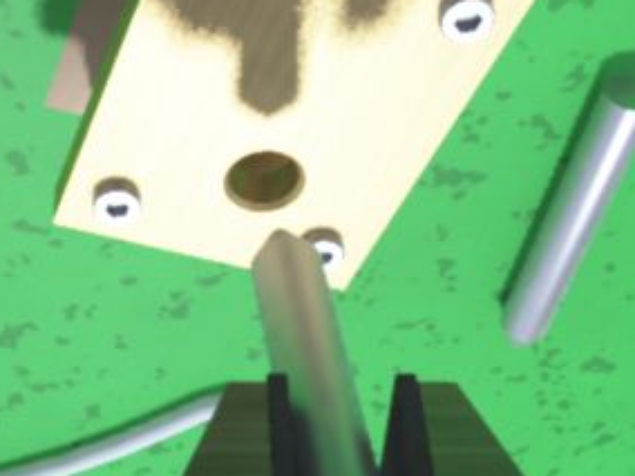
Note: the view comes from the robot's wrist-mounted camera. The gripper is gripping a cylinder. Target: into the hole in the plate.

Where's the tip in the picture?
(279, 235)
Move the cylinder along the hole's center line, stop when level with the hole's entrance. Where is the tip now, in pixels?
(270, 163)
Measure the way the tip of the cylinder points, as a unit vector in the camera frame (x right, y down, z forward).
[-0.11, -0.70, 0.71]
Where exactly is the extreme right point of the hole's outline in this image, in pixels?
(299, 177)
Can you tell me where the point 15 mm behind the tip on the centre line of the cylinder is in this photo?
(305, 346)
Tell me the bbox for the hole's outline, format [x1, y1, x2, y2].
[229, 155, 299, 208]
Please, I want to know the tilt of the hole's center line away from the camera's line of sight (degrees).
42°
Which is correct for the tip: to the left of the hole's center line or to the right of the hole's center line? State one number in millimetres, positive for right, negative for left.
+0.8
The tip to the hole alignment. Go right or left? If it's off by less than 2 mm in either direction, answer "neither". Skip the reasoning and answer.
neither
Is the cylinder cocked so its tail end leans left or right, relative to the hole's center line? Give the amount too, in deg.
right, 4°
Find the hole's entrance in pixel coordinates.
(264, 182)
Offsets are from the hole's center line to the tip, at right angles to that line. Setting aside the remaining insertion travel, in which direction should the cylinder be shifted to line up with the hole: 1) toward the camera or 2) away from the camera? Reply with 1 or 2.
2
